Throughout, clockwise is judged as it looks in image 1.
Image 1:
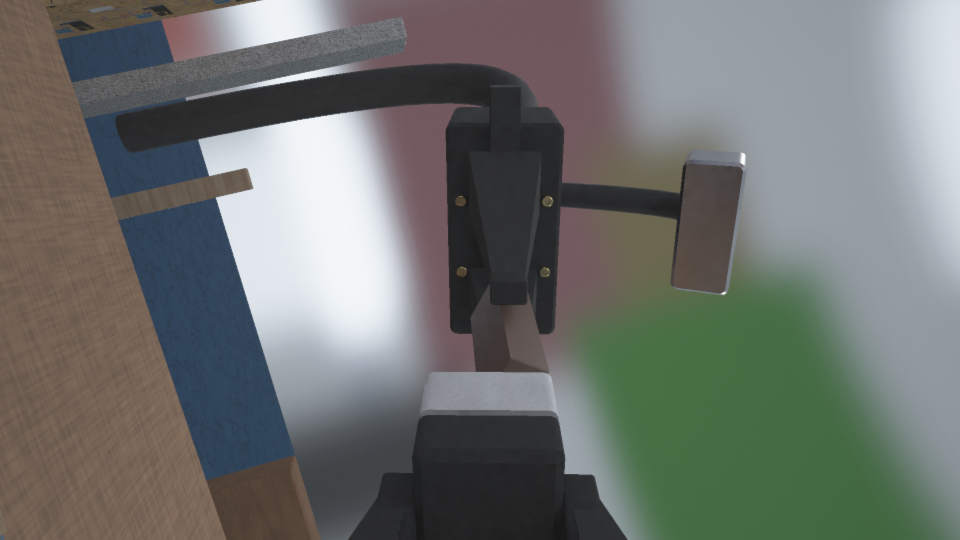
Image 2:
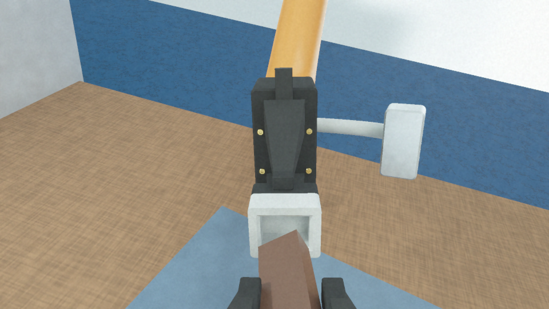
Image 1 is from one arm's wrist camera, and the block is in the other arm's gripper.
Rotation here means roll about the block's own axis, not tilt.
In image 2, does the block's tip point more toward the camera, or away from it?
Away

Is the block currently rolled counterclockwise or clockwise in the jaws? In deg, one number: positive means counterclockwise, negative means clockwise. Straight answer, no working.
-26

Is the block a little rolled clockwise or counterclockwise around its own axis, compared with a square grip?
Clockwise

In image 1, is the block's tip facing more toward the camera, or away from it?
Toward
